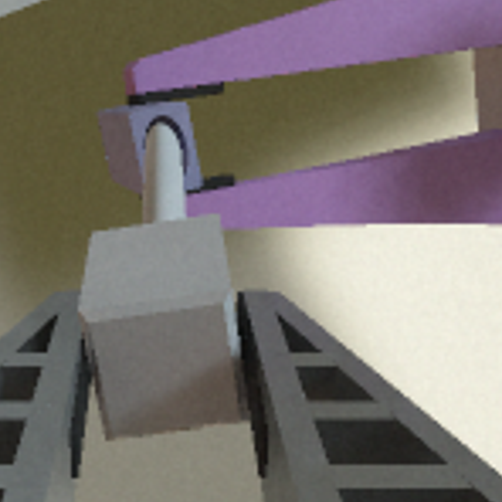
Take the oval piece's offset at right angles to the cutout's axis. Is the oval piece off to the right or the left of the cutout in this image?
The left

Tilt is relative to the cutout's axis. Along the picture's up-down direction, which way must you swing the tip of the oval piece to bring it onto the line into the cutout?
Downward

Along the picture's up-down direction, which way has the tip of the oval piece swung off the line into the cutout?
Upward

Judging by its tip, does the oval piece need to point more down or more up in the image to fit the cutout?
down

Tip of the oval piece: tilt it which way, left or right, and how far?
11° to the left

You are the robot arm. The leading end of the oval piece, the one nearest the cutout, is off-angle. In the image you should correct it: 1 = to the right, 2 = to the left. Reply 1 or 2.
2

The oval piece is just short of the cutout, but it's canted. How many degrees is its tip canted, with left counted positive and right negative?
-11°

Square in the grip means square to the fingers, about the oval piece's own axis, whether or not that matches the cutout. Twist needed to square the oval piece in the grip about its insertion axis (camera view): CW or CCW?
CW

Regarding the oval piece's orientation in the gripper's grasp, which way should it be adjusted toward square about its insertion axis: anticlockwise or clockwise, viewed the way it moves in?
Clockwise

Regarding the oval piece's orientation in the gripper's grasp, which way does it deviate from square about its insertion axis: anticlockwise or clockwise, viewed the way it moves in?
Anticlockwise
